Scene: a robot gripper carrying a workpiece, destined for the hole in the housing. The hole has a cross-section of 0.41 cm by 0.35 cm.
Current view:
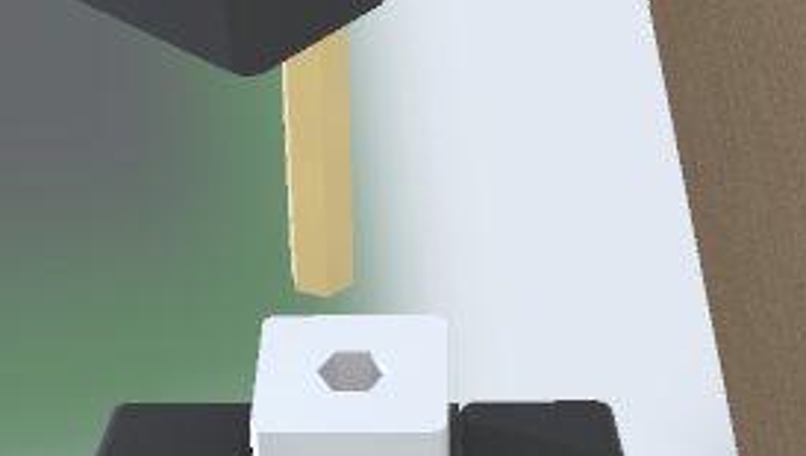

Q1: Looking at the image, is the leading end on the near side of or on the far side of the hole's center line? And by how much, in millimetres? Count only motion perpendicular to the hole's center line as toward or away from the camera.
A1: 1 mm to the far side
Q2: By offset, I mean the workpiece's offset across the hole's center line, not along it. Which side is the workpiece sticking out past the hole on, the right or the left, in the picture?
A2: left
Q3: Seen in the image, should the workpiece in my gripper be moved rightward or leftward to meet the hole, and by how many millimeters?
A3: Rightward, 1 mm
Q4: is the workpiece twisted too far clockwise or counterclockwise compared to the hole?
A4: clockwise
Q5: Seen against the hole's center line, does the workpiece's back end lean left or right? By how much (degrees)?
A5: 1° right
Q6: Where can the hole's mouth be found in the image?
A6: (351, 371)
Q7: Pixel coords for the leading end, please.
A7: (322, 280)
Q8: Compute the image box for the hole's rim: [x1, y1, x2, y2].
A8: [318, 351, 384, 391]
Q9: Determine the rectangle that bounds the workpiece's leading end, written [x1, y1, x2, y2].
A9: [292, 261, 353, 299]
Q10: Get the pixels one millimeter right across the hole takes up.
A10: 17.2
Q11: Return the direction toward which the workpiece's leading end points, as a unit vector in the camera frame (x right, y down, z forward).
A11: [0.01, 0.84, 0.55]
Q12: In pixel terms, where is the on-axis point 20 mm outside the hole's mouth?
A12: (338, 75)
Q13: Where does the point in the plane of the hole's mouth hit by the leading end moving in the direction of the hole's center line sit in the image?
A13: (327, 366)
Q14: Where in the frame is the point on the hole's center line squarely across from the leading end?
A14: (347, 284)
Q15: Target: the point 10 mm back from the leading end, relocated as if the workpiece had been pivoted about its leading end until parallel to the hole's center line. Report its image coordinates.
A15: (314, 130)
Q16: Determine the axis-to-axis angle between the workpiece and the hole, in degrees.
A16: 2
